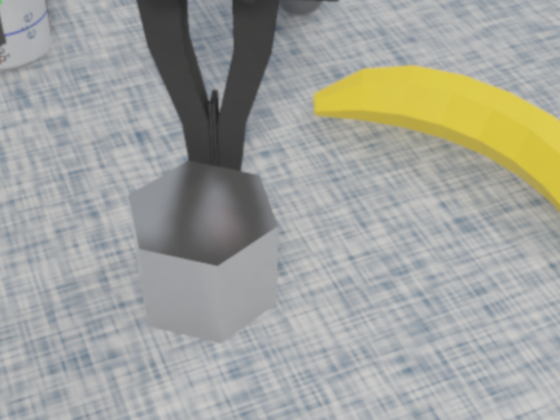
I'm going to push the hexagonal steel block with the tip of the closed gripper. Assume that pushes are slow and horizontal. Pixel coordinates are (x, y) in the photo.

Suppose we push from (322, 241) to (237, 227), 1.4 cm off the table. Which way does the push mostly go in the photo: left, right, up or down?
left

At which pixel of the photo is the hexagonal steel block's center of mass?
(204, 250)

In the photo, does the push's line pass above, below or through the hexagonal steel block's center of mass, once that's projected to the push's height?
Above it

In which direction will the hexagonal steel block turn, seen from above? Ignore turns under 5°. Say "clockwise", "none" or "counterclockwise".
counterclockwise
